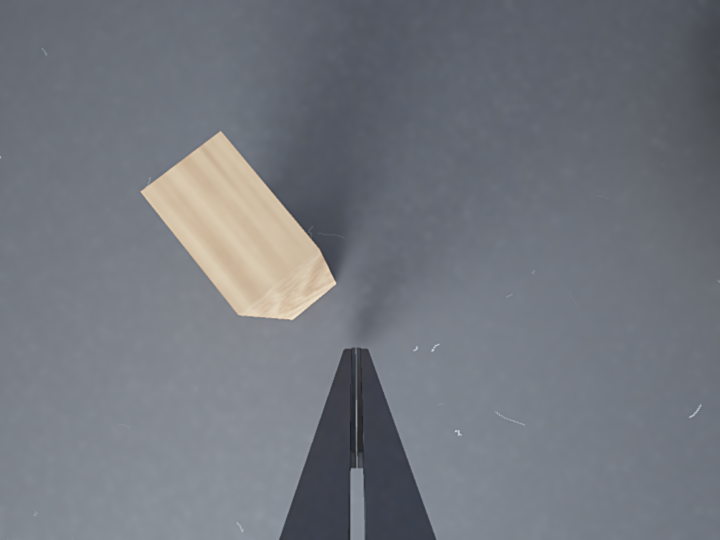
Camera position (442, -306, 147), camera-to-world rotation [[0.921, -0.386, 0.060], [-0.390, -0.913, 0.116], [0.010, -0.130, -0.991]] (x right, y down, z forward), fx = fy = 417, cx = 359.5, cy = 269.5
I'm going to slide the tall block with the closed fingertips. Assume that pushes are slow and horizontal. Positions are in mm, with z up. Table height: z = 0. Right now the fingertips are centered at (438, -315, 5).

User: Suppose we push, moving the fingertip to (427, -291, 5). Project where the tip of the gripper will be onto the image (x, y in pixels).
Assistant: (297, 302)

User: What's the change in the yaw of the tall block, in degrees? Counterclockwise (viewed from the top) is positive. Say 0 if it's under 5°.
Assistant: -10
